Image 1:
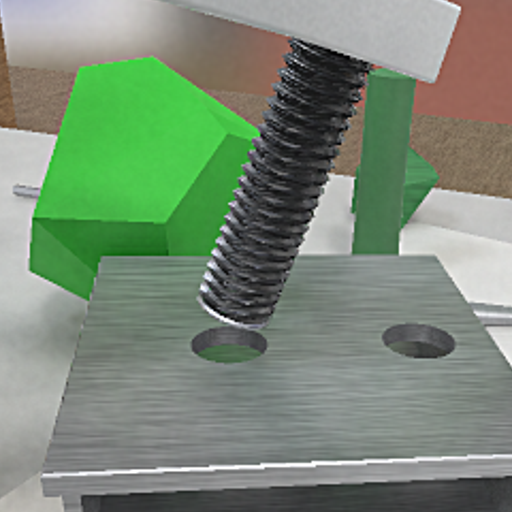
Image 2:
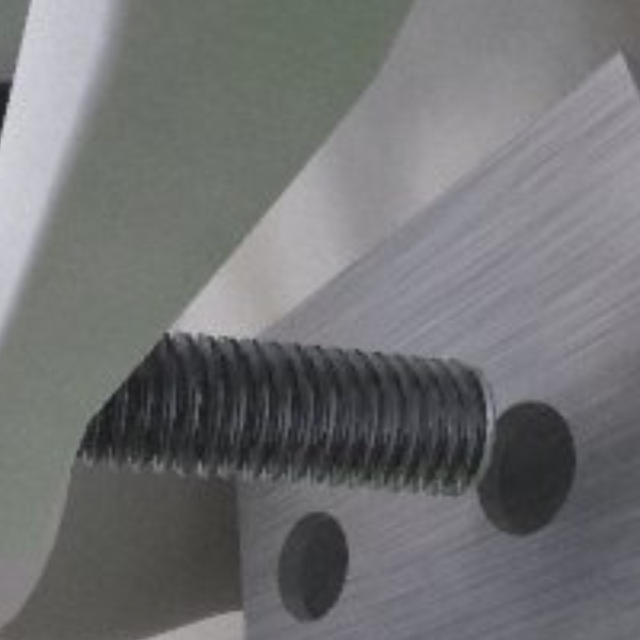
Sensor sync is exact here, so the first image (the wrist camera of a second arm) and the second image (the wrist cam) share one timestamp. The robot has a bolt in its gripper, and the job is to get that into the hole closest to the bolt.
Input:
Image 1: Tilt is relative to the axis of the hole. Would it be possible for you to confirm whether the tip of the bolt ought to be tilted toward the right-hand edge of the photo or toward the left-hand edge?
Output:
It ought to be tilted toward the right-hand edge.

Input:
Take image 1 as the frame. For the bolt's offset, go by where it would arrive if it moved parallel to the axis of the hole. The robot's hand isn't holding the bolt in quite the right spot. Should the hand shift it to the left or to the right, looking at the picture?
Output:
It should shift it to the left.

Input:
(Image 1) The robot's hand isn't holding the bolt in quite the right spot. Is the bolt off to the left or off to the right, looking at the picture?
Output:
It's off to the right.

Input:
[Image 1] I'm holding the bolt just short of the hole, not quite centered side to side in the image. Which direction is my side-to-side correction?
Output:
Leftward.

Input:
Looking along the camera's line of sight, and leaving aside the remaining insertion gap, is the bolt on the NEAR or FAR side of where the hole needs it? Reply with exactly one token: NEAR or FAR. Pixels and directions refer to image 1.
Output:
NEAR

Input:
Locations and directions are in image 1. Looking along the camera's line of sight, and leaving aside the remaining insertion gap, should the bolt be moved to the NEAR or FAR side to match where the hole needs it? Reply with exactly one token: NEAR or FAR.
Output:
FAR
